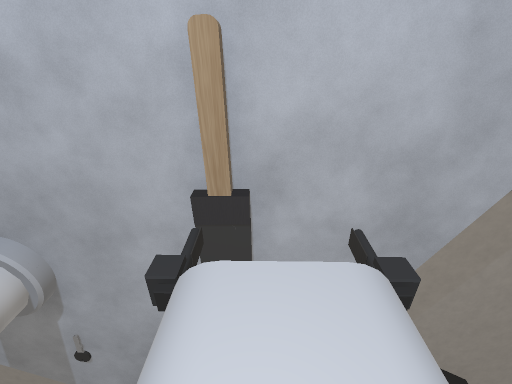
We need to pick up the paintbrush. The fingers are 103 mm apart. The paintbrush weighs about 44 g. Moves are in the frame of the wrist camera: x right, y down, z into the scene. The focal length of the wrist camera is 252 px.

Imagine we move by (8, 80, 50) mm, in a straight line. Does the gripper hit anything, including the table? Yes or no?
No
